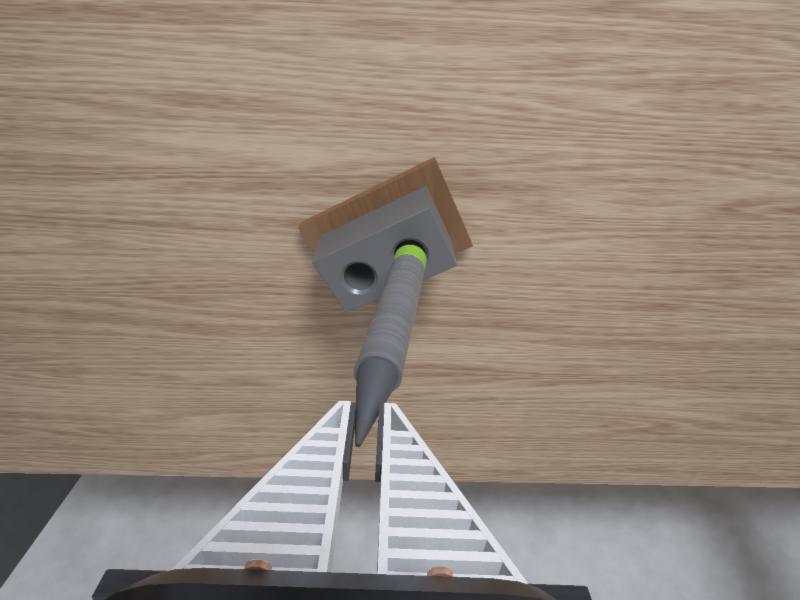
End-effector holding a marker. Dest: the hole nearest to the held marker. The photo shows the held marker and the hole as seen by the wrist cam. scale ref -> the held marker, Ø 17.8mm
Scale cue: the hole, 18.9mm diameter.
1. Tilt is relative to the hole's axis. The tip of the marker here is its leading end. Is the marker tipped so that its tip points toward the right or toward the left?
Its tip points toward the right.
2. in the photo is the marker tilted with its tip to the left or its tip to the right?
right
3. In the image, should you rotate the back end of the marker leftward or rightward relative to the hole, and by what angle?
Rightward, 8°
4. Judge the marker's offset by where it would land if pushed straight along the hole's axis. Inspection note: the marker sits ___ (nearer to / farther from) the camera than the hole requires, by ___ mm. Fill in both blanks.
Nearer to, 5.1 mm
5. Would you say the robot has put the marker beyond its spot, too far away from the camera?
No
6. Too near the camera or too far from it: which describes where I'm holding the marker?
Too near the camera.
